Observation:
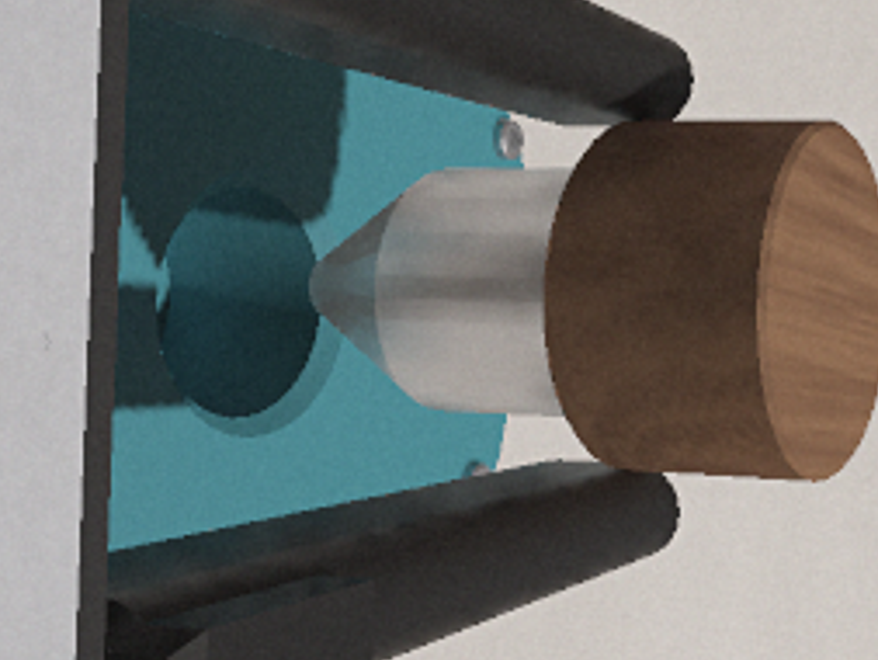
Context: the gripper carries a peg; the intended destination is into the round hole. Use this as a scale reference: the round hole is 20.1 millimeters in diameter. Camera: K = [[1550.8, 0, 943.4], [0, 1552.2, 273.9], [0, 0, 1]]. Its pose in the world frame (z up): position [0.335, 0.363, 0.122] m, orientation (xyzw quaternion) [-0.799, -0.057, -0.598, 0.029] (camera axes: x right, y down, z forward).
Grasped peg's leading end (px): (328, 286)
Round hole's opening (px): (259, 302)
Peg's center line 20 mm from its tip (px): (545, 292)
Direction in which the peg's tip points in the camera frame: [-0.96, -0.02, 0.28]
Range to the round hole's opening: 14.7 cm
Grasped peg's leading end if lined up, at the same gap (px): (368, 306)
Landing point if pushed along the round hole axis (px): (216, 282)
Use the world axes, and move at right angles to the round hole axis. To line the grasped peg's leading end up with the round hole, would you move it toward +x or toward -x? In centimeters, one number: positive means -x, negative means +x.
-0.53
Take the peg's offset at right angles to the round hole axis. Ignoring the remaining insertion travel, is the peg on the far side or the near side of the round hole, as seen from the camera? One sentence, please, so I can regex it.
It is on the near side.
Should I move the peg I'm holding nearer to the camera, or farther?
I should move it farther.
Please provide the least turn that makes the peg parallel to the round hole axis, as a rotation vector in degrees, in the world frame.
[0, 0, 0]
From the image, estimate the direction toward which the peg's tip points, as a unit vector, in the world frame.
[0.00, 0.00, -1.00]
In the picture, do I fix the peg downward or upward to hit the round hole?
Fix it downward in the picture.
